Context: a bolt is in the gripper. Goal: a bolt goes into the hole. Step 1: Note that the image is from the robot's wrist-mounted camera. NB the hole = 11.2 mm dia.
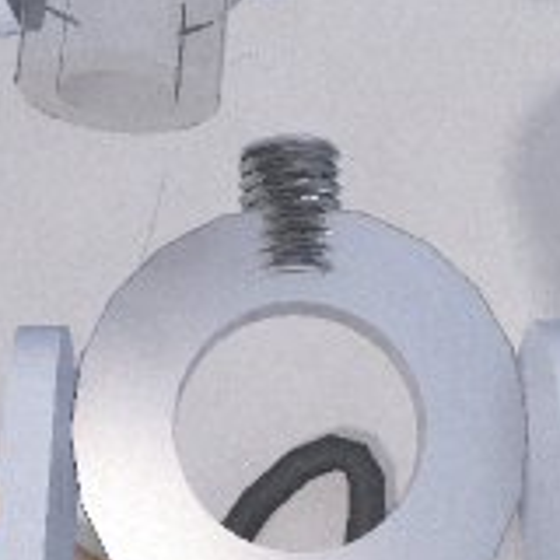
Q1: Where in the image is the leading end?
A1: (288, 150)
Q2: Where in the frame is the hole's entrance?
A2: (117, 96)
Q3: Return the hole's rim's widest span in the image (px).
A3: 121
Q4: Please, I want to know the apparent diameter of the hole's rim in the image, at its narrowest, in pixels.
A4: 47
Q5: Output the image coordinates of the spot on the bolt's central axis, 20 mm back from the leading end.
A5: (295, 356)
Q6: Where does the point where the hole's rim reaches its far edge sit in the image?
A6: (119, 119)
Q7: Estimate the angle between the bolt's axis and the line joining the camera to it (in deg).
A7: 71
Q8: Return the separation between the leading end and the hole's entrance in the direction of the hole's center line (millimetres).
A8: 2.0
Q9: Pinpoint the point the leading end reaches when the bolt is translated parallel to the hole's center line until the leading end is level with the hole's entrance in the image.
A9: (290, 130)
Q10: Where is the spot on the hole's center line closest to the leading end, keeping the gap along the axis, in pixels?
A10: (115, 116)
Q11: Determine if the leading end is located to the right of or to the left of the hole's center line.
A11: Right
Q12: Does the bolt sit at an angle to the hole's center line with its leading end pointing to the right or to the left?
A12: Left
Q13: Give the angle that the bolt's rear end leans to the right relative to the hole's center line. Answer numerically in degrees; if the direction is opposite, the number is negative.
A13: 6
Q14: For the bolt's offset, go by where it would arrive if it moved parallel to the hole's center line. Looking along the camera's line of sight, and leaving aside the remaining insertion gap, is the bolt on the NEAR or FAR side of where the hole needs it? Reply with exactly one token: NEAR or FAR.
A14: FAR
